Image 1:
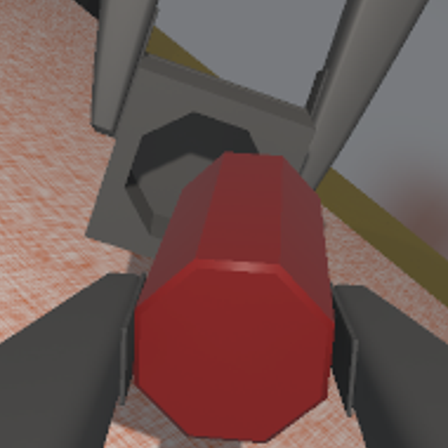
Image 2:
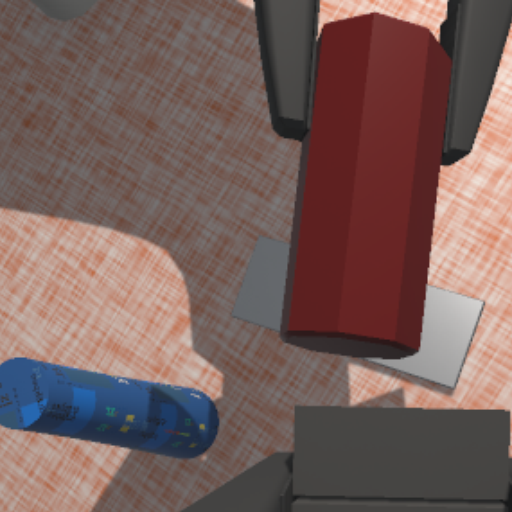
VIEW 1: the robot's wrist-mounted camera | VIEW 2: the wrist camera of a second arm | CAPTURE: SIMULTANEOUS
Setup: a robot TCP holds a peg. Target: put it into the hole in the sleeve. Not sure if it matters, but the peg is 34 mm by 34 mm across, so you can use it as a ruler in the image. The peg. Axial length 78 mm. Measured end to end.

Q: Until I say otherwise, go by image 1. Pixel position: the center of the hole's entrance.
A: (198, 184)
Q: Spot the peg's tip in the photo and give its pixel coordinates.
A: (249, 219)
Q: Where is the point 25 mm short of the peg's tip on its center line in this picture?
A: (245, 252)
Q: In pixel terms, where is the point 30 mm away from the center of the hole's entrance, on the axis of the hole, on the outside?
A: (197, 221)
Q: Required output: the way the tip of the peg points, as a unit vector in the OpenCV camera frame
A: [0.07, -0.32, 0.94]
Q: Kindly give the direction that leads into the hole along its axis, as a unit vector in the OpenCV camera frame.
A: [-0.02, -0.35, 0.94]
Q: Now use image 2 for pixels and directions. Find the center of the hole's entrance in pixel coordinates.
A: (399, 412)
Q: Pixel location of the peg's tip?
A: (348, 348)
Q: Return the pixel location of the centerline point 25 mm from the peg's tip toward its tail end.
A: (359, 252)
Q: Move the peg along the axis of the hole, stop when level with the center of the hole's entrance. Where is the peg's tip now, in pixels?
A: (346, 411)
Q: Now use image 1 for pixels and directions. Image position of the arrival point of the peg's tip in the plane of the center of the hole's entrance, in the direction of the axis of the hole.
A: (246, 199)
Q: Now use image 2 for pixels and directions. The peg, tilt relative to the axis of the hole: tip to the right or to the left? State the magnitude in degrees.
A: left, 5°
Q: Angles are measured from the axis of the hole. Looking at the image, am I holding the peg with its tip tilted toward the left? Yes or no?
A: Yes
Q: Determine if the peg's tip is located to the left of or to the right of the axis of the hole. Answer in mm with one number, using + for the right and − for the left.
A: -14
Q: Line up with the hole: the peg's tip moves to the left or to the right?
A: right
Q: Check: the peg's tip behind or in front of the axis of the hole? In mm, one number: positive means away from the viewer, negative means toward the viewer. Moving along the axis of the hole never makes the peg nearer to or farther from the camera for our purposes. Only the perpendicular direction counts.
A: 0
